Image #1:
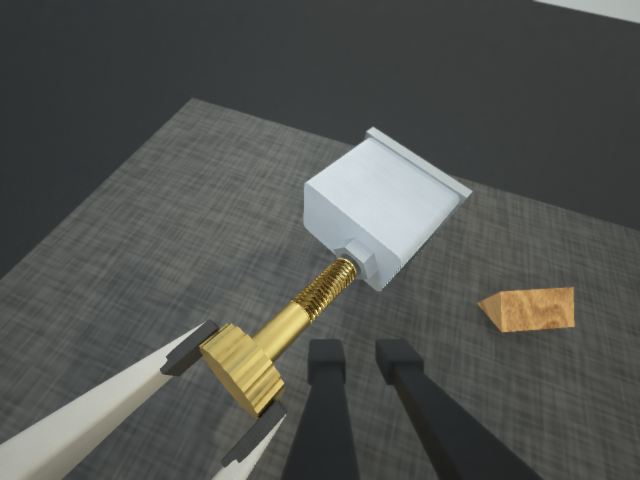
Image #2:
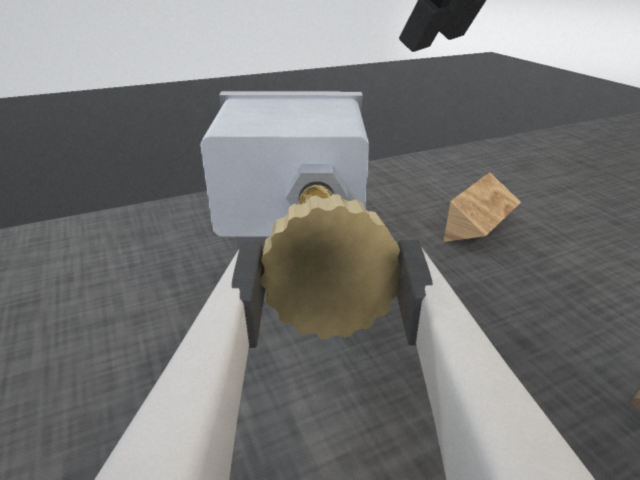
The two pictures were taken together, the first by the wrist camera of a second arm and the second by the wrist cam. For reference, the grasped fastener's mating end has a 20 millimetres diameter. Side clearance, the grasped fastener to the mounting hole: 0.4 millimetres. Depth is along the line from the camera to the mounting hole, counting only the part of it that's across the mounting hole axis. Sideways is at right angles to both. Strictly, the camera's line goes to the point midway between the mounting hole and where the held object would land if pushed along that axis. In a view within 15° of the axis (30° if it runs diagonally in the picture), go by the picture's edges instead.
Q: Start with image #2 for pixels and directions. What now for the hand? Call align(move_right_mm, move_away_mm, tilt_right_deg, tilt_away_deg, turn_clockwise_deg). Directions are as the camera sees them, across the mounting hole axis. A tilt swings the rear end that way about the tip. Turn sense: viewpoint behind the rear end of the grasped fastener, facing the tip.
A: align(0.0, 0.0, -3, 14, 0)
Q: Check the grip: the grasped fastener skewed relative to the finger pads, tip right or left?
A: left
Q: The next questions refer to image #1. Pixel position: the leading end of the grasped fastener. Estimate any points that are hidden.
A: (346, 268)
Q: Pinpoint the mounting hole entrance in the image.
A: (350, 264)
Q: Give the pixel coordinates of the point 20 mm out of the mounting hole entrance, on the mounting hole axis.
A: (332, 281)
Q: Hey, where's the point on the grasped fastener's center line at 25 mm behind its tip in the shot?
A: (325, 288)
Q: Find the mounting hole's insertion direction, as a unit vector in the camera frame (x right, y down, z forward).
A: [0.70, -0.60, 0.39]
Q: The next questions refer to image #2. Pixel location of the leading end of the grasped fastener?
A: (317, 202)
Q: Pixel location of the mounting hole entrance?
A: (317, 198)
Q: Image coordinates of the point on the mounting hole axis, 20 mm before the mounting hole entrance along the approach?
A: (317, 215)
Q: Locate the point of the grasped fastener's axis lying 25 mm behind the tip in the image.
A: (319, 213)
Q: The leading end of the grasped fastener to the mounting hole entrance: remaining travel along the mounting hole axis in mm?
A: 4.8 mm
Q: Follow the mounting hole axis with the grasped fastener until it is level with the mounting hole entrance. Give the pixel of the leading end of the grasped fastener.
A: (317, 198)
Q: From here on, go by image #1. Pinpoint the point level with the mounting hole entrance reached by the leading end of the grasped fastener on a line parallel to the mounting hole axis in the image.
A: (350, 264)
